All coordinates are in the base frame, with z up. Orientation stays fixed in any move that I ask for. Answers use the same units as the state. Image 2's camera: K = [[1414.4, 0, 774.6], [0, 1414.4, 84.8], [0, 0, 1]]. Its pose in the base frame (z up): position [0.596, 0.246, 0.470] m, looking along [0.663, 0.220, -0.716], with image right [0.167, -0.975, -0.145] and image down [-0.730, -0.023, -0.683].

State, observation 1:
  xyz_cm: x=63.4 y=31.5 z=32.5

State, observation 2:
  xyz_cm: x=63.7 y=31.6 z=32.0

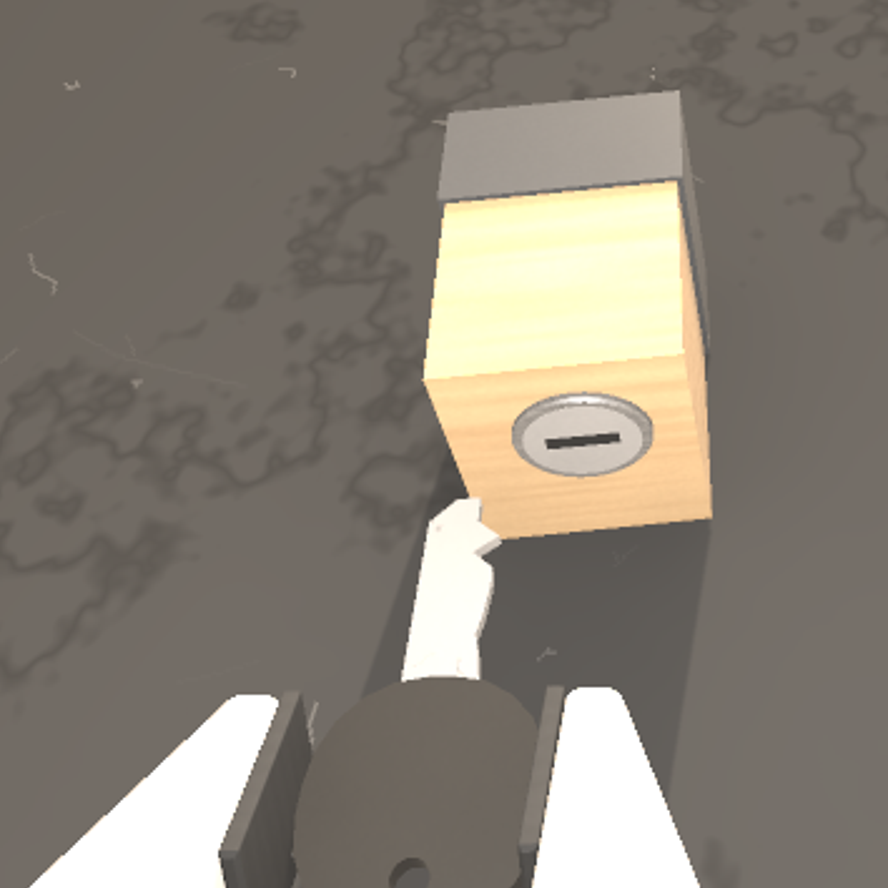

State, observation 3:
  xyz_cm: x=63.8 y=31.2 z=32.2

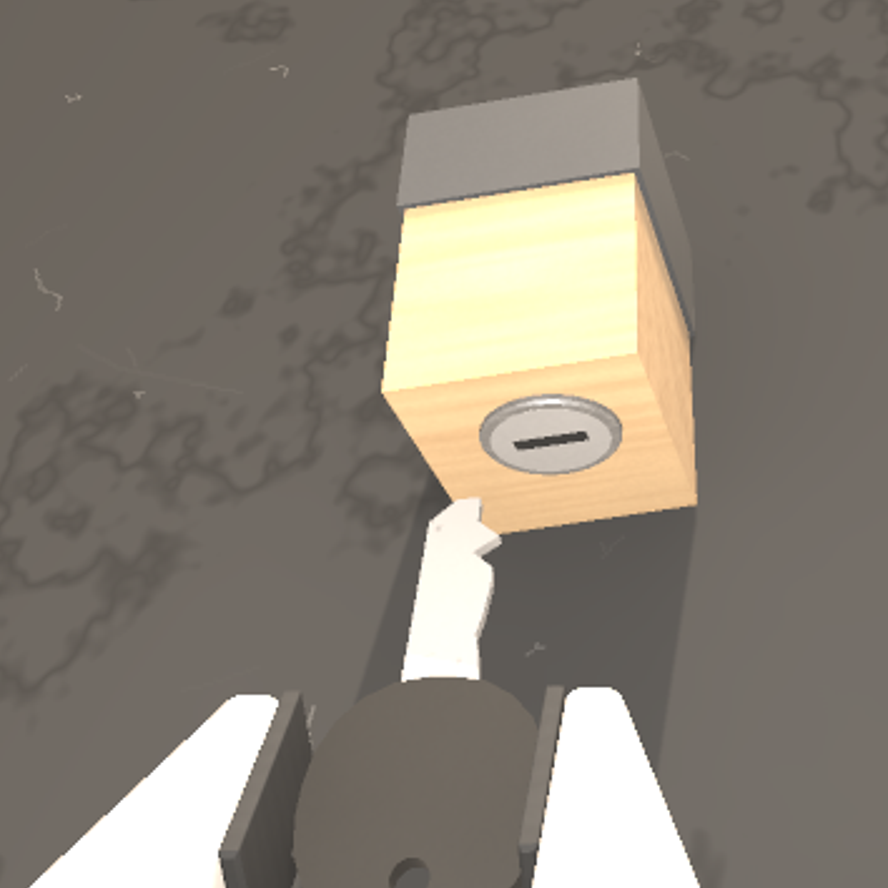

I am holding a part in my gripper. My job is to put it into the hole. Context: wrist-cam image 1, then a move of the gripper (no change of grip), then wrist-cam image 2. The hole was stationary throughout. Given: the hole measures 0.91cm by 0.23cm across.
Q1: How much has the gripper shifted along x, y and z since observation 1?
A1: x=0.4 y=-0.3 z=-0.3

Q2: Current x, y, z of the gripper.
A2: x=63.8 y=31.2 z=32.2
